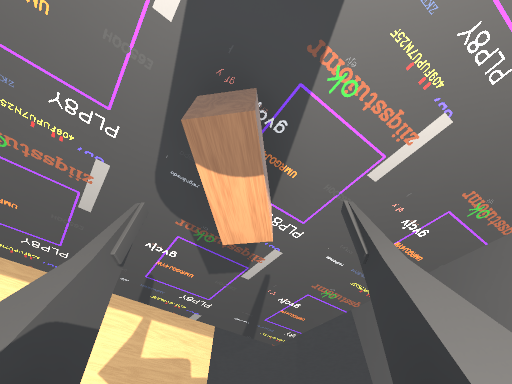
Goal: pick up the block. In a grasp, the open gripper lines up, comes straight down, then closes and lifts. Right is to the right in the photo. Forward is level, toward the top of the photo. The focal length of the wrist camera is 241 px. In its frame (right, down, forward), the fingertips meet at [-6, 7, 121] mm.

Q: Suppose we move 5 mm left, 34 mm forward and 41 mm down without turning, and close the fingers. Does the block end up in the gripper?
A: Yes

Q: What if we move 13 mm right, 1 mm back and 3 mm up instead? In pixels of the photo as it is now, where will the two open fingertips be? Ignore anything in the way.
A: [172, 213] and [370, 212]

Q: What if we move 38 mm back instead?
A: [164, 254] and [327, 254]

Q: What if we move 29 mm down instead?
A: [165, 175] and [329, 173]

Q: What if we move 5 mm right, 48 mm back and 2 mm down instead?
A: [177, 261] and [332, 260]
